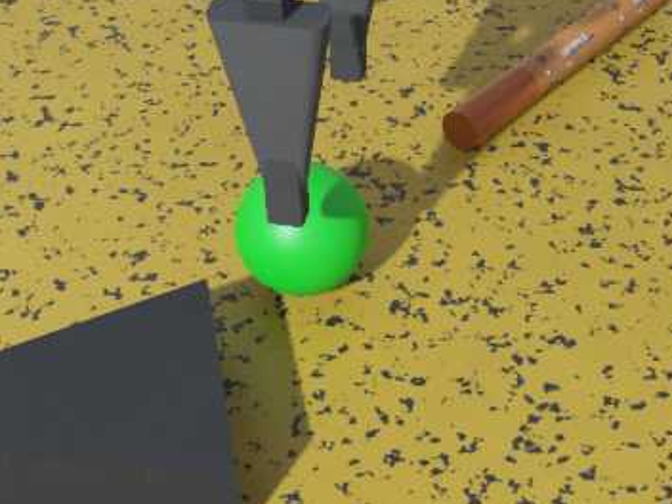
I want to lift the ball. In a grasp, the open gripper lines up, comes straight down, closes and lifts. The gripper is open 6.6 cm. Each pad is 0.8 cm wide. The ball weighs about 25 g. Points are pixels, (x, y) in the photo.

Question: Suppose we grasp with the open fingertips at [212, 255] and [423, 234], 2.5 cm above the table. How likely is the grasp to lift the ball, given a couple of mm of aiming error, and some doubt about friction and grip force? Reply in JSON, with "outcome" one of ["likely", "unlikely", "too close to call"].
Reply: {"outcome": "too close to call"}
